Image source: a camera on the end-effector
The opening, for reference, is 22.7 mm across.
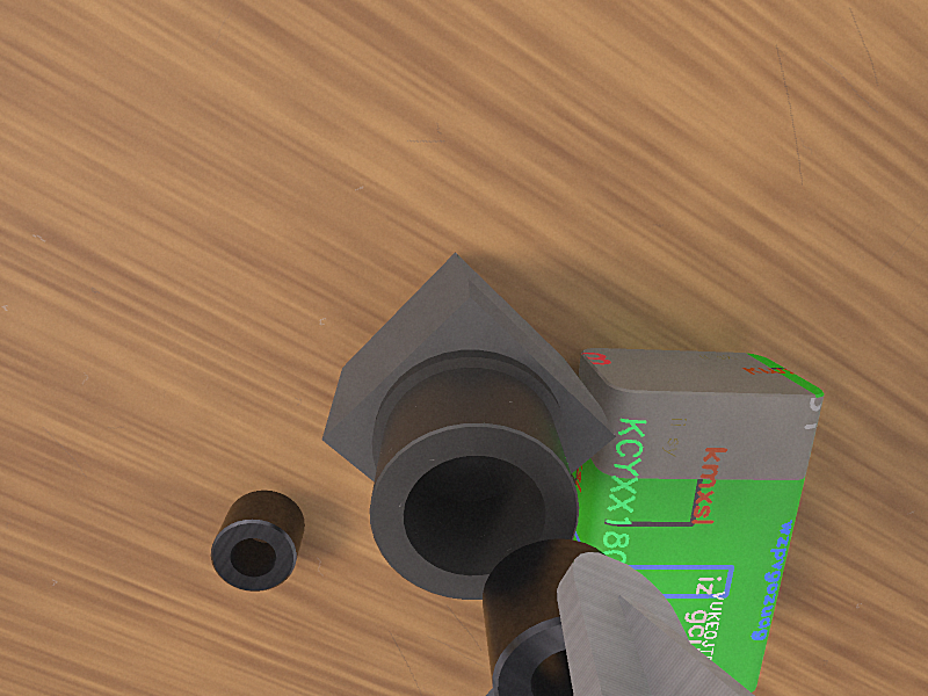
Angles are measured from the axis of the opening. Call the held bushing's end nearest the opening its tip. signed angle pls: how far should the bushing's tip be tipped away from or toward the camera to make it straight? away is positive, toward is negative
+1.6°
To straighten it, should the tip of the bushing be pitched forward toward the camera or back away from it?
The tip should be pitched back away from the camera.
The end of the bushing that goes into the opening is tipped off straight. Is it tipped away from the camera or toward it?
toward
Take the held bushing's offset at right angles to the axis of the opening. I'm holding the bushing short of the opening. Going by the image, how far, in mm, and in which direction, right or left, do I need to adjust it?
10.2 mm, left
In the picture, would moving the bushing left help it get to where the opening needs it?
Yes
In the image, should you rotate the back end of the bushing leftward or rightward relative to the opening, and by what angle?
Leftward, 2.2°
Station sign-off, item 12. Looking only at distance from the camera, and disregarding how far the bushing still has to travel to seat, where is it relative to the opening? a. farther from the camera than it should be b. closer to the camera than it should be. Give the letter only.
a
